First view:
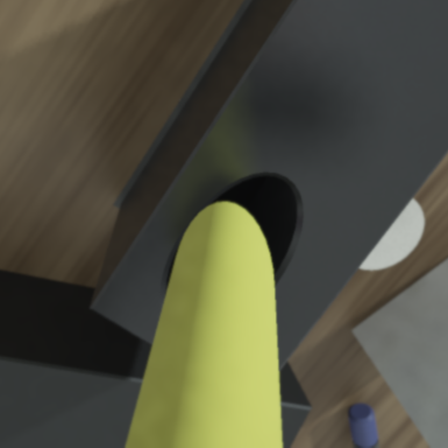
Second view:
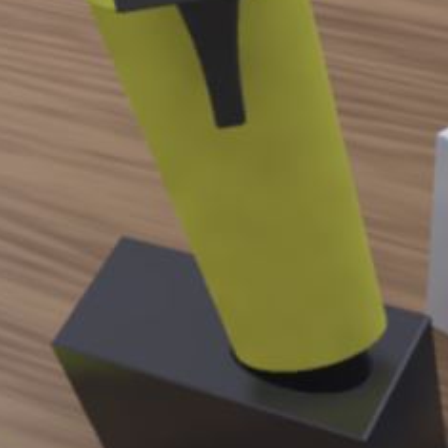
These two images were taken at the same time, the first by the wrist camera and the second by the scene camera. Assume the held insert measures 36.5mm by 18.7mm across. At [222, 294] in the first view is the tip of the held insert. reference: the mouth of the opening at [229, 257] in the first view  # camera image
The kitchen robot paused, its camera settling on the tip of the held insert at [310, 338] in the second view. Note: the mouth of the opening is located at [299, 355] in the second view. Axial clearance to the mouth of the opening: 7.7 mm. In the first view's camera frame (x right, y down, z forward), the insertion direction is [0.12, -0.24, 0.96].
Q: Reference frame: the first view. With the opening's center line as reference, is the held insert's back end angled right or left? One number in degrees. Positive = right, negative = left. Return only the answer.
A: -4
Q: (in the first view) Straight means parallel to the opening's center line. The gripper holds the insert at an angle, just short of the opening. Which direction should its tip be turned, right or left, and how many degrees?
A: Left, 4 degrees
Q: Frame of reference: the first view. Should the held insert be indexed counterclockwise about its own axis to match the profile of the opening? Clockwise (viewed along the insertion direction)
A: no
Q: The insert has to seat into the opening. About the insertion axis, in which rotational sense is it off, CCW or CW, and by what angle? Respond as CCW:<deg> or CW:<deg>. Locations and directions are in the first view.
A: CCW:30
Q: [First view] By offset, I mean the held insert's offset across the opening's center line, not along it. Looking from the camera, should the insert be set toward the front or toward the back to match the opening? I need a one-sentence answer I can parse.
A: It should be set toward the front.
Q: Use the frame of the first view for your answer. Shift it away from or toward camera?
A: Toward
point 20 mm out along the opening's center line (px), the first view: [233, 308]
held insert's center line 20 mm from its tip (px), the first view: [216, 348]
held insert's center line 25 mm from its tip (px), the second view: [290, 276]
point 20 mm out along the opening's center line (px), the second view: [285, 303]
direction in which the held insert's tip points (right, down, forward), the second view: [0.27, 0.46, 0.85]
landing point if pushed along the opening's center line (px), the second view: [315, 357]
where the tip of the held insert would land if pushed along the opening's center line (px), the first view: [221, 275]
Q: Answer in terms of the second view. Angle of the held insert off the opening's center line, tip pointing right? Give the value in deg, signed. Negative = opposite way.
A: 3
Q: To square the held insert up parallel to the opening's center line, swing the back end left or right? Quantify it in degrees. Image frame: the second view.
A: right, 3°
